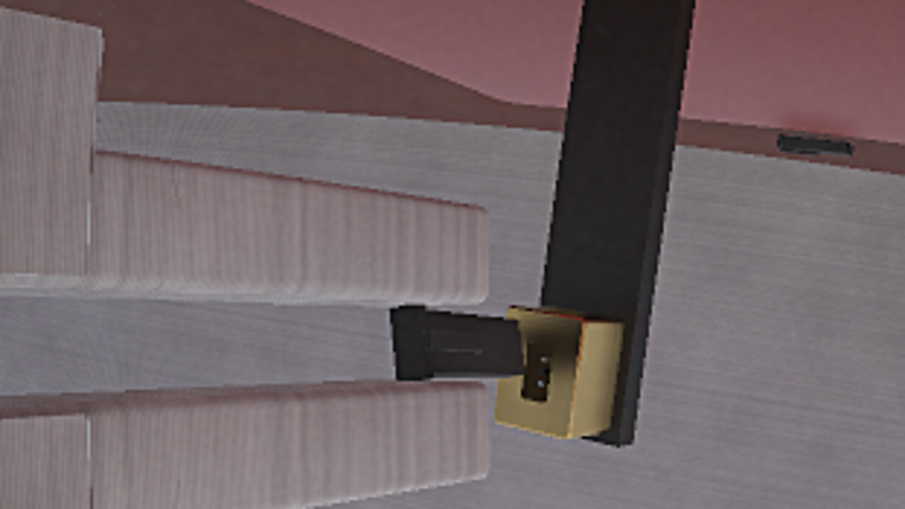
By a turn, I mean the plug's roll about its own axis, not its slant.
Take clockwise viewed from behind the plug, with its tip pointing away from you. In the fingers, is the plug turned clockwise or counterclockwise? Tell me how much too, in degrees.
counterclockwise, 9.0°
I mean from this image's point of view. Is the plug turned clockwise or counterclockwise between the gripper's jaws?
counterclockwise
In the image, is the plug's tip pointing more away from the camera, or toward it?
away
